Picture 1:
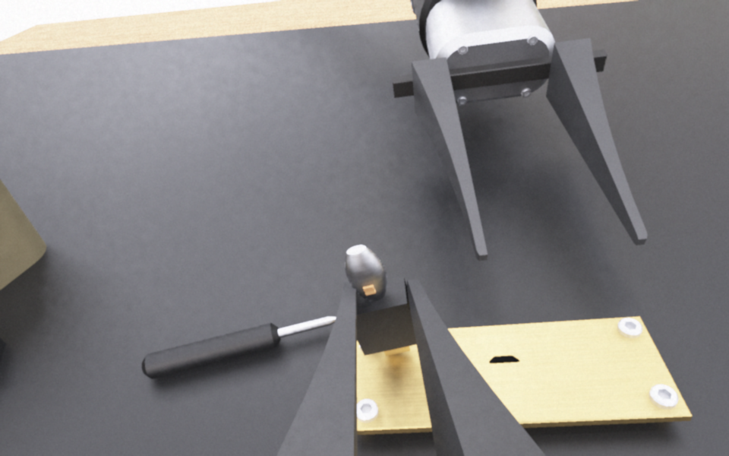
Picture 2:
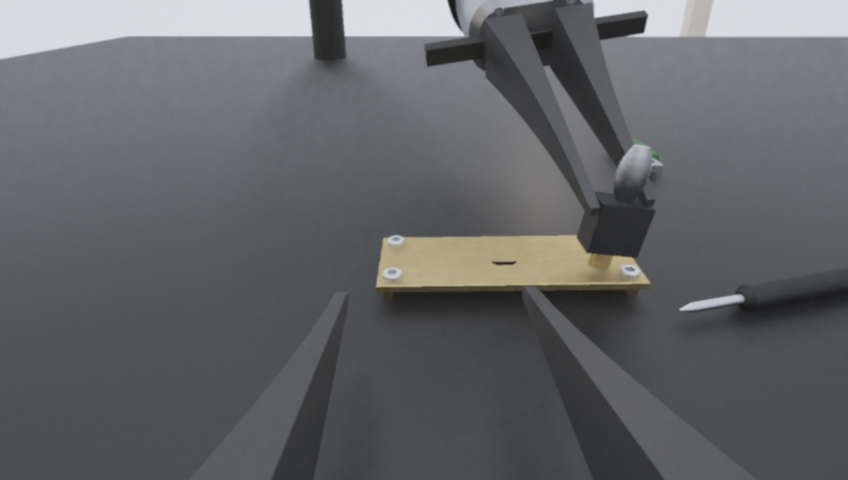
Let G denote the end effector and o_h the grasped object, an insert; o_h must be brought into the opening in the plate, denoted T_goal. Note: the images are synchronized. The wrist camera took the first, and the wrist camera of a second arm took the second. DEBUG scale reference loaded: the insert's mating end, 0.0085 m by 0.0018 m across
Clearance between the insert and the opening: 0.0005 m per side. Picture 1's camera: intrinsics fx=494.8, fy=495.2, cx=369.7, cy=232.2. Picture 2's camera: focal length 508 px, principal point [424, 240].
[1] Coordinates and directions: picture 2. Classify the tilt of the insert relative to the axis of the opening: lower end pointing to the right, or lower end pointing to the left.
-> left

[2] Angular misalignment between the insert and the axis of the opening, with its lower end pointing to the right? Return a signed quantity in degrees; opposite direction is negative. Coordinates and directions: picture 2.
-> -9

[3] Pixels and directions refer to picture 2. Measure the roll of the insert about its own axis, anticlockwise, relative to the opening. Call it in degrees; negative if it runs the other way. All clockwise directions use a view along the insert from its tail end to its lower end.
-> 3
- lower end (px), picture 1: [397, 351]
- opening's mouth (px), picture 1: [503, 359]
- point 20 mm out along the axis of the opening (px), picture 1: [506, 316]
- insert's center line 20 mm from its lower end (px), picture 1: [381, 311]
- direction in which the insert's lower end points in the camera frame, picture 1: [0.29, 0.75, 0.59]
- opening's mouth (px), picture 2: [504, 263]
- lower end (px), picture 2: [599, 267]
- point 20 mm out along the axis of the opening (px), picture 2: [507, 214]
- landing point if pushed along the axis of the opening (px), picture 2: [598, 269]
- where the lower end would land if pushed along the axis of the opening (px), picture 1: [398, 352]
